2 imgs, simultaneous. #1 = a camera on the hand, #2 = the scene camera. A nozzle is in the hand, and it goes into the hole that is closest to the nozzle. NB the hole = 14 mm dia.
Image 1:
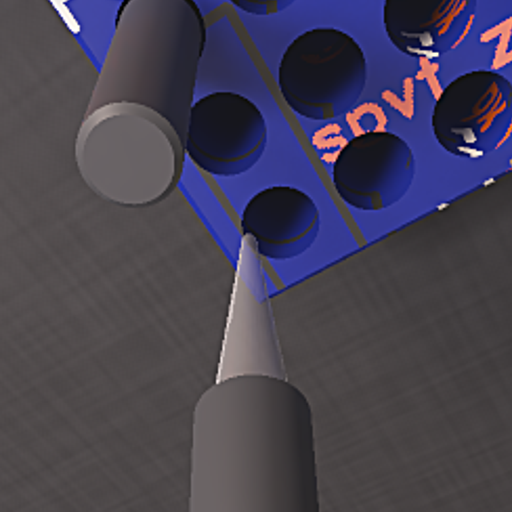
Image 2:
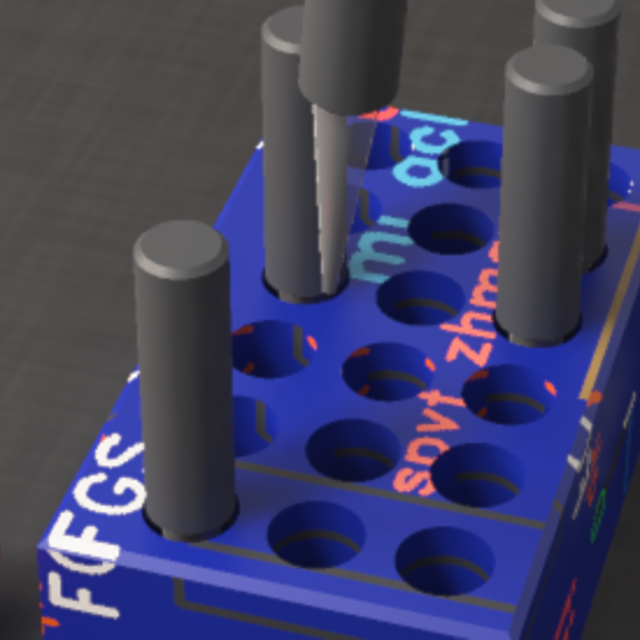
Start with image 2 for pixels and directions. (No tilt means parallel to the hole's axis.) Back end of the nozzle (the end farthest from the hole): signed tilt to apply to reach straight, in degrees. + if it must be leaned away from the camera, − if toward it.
3°

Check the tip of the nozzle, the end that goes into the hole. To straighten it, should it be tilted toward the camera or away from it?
Toward the camera

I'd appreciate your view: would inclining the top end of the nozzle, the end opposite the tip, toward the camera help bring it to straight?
No

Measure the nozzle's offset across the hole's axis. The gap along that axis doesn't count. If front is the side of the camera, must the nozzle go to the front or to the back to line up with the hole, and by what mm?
To the front, 4.5 mm.

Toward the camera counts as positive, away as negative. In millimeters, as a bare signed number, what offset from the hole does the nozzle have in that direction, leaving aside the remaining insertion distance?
-4.5

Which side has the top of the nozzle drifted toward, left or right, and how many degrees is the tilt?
Right, 4°

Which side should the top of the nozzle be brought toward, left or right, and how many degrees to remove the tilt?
Left, 4°

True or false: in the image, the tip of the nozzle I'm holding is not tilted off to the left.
False

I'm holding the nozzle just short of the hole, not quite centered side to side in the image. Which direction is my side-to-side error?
Rightward.

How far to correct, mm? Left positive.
1.8 mm
